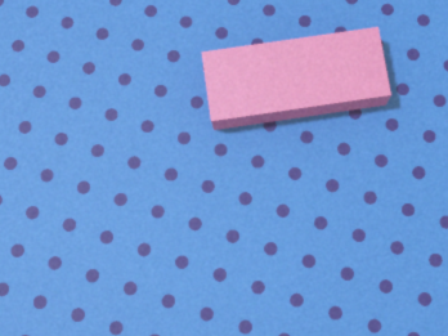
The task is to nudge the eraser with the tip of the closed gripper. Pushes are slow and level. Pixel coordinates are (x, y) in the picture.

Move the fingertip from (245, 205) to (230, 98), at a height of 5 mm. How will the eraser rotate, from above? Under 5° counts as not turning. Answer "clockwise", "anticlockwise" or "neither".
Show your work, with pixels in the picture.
In the picture, it goes mostly up.
The center of mass is at (295, 78).
The push's line passes left of the center of mass.
Pushing up, left of the center of mass, turns it clockwise.
Answer: clockwise
